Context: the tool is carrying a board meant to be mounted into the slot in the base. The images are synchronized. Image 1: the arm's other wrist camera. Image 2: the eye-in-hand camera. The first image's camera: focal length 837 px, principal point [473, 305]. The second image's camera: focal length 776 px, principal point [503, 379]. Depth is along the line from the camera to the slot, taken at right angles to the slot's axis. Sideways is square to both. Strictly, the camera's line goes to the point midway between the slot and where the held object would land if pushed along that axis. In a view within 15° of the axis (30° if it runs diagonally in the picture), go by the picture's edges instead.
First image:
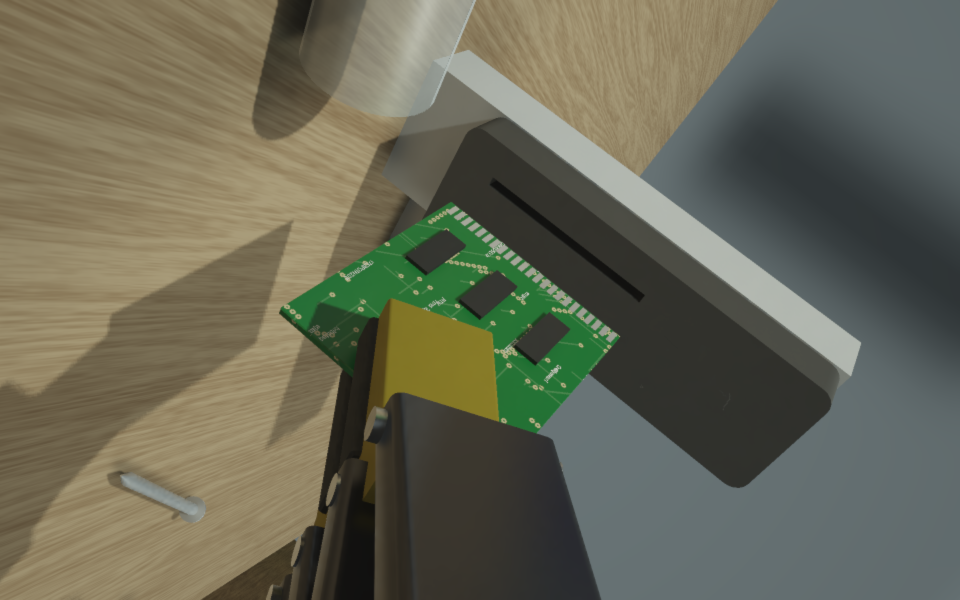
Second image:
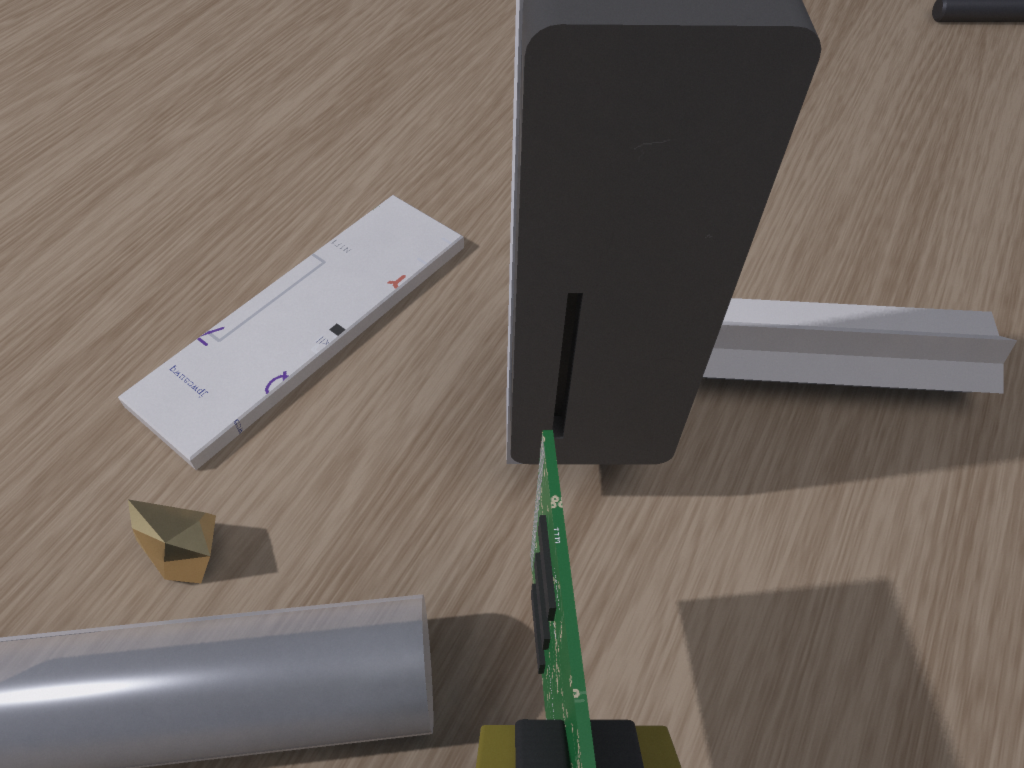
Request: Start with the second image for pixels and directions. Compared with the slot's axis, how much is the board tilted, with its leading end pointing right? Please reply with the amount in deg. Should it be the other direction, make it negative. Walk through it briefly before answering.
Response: Leading end at [539, 501]
30 mm back along its center line: [559, 677]
If it were straight, that would be at [545, 677]
The difference has a component of 13.3 px right
At about 6.53 px/mm, that's 13.3 / 6.53 = 2.0 mm
Its rear end leans asin(2.0 / 30) = 4° that way, so its leading end points left
Final answer: -4
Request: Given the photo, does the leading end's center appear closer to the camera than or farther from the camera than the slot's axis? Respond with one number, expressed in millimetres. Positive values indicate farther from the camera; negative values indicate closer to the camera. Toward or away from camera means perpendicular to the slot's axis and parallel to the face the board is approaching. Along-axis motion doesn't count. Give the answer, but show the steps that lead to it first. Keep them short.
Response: The second image: leading end at [539, 501], slot at [565, 374]
The first image: leading end at [532, 269], slot at [564, 238]
Let g be the gap along the axis, d the offset away from the second image's camera, and s the offset to the right in the second image
s ≈ -5.9 mm
In the second image it looks 21.9 mm out along the axis: 0.8 g + 0.59 d + 0.01 s = 21.9
In the first image it looks 0.9 mm across the axis (down is positive): -0.94 d + 0.35 s = 0.9
Solving: g = 29.8 mm, d = -3.2 mm
Final answer: -3.2
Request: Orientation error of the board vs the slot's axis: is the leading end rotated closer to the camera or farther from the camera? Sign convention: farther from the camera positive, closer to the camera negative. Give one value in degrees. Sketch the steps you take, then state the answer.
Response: If it were straight, the board would be seen about 63° from end-on
It's seen about 63° from end-on
Its rear end leans 63 - 63 = 0°
Final answer: 0
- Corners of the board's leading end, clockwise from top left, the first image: [453, 202], [618, 334], [615, 339], [450, 208]
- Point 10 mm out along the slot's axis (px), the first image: [547, 252]
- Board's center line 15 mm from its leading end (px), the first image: [497, 298]
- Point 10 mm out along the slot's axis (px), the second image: [567, 416]
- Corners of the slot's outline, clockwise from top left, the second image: [567, 292], [583, 292], [563, 438], [551, 438]
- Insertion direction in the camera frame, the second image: [0.00, -0.81, 0.59]
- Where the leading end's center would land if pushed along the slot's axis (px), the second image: [535, 366]
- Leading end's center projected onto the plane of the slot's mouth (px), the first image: [585, 227]
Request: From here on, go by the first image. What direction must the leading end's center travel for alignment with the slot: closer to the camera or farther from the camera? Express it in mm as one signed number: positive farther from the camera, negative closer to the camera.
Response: +6.6
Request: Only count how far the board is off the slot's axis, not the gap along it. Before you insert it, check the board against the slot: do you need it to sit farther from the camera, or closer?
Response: Farther
